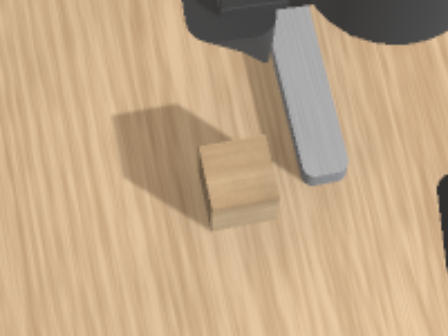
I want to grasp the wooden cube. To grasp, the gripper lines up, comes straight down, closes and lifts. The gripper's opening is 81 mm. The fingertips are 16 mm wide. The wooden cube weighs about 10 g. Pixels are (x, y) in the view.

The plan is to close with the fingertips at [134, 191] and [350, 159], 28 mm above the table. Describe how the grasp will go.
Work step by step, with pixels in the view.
Way in: clear.
Between the pads: nothing. They close 2 mm short of it.
Answer: The fingers miss it, and close on air.
